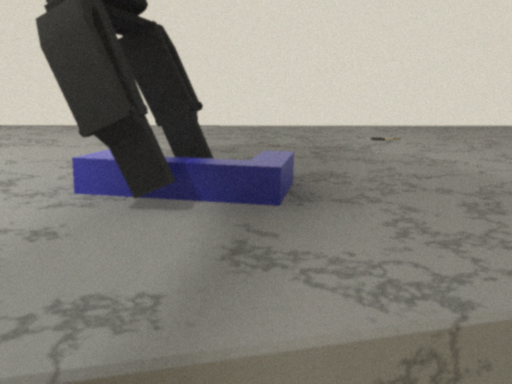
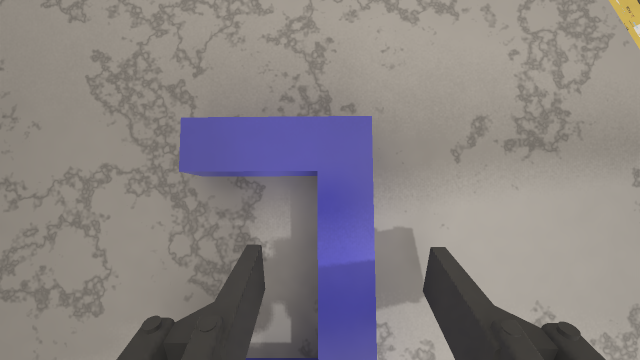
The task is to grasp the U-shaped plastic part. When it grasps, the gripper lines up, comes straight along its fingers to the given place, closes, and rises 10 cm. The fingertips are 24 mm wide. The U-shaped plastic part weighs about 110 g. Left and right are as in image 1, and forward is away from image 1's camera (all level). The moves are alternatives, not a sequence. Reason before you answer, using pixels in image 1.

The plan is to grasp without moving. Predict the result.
Open fingertips: [157, 189] and [197, 169]
Their height above the table: 11 mm
Way in: clear.
The fingers overlap it by 18 mm from their tips.
Width at the pads: 22 mm
Once gripped, the pads press on it head-on.
Weight: about 110 g
Center of mass: [188, 173]
The pads can hold that.
Answer: It's held firmly, and lifts cleanly.

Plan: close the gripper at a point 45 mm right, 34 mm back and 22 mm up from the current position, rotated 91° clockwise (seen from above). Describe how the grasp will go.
Open fingertips: [191, 147] and [318, 153]
Their height above the table: 33 mm
Way in: clear.
Between the pads: nothing. They close 13 mm to the side of it.
Answer: The fingers miss it, and close on air.
